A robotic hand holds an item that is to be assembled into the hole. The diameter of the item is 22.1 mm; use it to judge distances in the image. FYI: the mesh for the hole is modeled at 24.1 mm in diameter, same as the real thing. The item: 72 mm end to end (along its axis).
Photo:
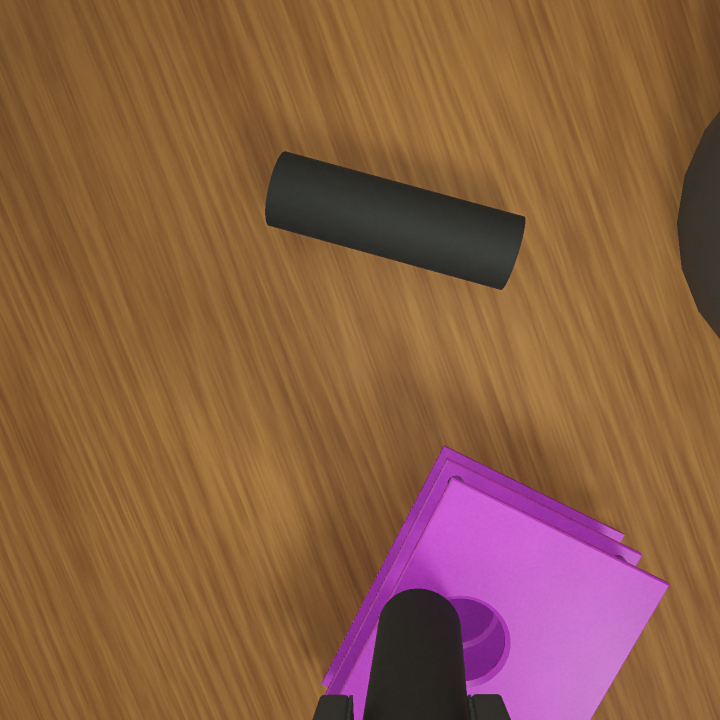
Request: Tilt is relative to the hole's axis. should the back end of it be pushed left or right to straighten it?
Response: right
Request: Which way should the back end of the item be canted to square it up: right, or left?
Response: It should be canted right.
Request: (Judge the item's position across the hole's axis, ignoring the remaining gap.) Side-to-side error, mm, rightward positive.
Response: -10.7 mm
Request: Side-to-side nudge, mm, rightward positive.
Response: 10.7 mm
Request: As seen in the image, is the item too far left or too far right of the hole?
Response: Too far left
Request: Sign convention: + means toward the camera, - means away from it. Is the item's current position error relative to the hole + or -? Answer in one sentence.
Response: The error is +.
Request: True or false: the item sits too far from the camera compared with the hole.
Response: False
